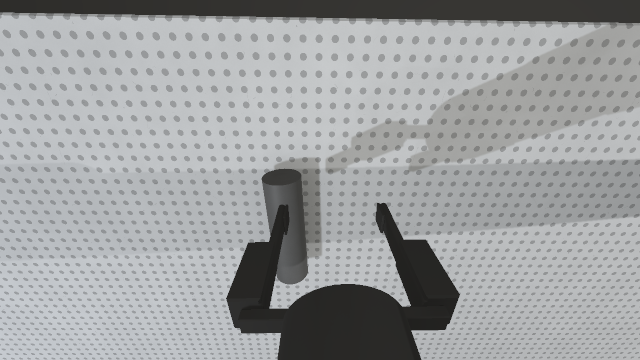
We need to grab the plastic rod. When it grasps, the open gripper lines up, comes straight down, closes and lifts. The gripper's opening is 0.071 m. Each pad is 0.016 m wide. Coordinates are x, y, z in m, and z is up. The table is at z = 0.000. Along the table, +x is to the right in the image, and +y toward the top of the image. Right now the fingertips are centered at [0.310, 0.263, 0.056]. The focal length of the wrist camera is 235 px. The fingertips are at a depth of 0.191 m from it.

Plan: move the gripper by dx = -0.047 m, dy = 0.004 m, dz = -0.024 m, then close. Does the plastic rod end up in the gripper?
No
